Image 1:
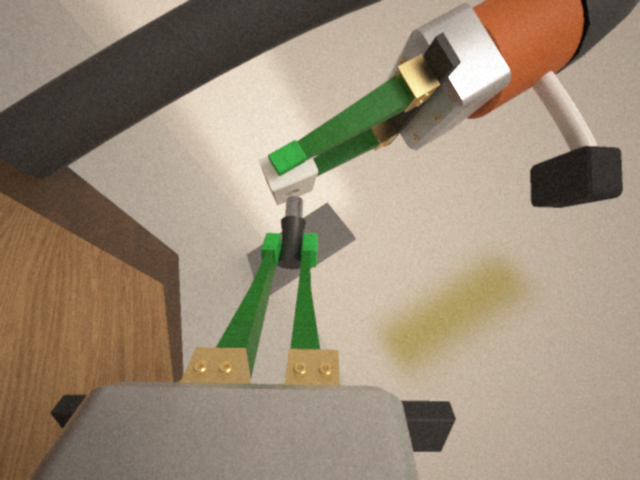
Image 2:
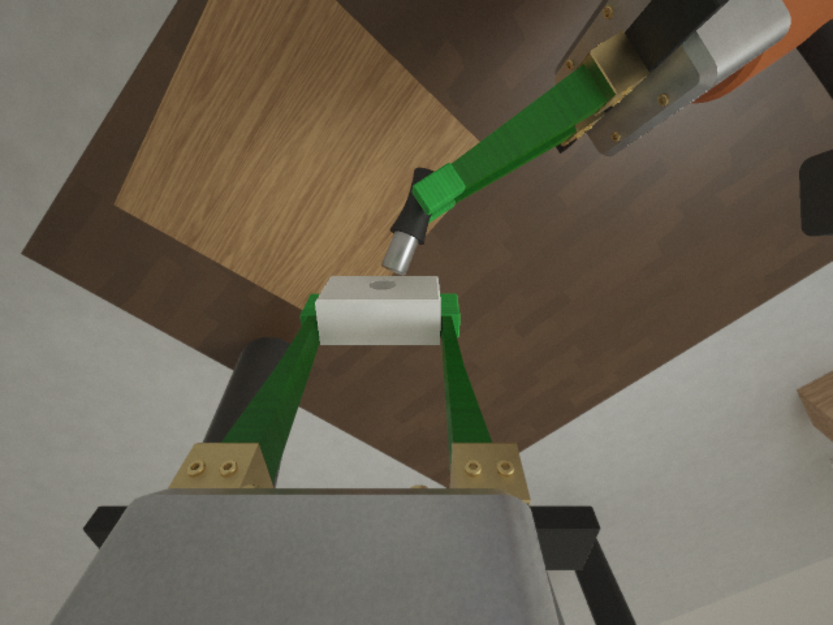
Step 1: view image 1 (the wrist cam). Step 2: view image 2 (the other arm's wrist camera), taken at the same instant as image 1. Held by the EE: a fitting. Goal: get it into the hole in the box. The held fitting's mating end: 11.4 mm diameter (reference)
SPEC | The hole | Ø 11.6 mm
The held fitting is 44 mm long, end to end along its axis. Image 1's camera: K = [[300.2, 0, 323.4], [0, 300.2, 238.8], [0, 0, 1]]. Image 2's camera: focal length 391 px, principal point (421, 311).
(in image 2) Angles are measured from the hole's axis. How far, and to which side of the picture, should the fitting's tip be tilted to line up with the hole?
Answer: 25° to the right

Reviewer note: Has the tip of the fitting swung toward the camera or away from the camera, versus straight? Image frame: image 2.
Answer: The tip has swung 26° toward the camera.

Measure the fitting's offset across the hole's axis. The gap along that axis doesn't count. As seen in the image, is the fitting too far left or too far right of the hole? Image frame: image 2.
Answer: Too far right

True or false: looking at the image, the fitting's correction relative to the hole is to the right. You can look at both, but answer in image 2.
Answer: False
